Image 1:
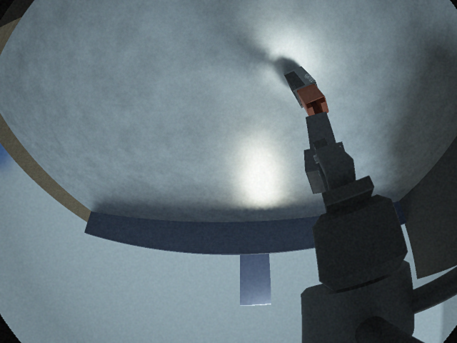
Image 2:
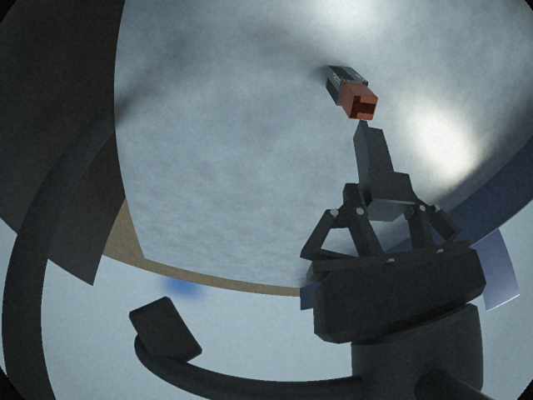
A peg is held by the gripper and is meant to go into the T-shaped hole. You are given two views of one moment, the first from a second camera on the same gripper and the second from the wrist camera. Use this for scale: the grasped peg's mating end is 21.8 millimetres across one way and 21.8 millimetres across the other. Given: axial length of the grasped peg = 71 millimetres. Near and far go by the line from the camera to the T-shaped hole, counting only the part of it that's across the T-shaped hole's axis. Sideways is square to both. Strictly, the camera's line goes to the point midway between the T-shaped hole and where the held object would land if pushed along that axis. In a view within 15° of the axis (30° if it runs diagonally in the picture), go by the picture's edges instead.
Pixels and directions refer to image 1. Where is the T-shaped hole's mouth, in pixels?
[317, 108]

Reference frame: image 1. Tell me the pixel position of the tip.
[318, 122]

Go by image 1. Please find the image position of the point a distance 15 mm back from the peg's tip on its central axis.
[320, 132]

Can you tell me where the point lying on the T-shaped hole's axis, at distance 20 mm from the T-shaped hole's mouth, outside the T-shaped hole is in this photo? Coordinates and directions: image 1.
[324, 118]

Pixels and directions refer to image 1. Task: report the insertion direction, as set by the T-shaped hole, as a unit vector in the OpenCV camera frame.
[0.01, -0.78, 0.62]

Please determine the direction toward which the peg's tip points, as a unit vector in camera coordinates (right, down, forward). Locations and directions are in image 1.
[0.23, -0.76, 0.61]

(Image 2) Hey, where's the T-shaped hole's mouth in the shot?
[363, 107]

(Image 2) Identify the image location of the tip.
[368, 131]

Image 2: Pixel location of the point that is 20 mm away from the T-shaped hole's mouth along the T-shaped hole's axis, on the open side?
[371, 119]

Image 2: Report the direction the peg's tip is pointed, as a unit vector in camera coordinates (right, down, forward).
[0.12, -0.88, 0.46]

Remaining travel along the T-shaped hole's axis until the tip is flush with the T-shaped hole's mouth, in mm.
26 mm

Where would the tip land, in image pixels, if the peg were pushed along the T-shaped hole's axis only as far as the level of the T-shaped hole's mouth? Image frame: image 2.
[358, 115]

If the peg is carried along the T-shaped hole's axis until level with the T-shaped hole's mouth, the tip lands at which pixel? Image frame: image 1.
[310, 108]

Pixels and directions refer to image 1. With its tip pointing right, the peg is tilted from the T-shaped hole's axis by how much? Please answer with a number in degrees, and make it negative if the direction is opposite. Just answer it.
9

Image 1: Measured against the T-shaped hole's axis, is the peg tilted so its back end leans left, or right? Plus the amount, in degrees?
9 degrees left

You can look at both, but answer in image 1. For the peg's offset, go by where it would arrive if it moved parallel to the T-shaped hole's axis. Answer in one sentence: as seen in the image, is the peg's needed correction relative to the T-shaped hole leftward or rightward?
Its needed correction is rightward.

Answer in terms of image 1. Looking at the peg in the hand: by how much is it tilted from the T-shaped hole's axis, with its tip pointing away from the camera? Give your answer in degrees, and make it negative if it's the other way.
9

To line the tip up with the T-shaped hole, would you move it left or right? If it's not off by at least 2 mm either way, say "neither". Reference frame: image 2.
right
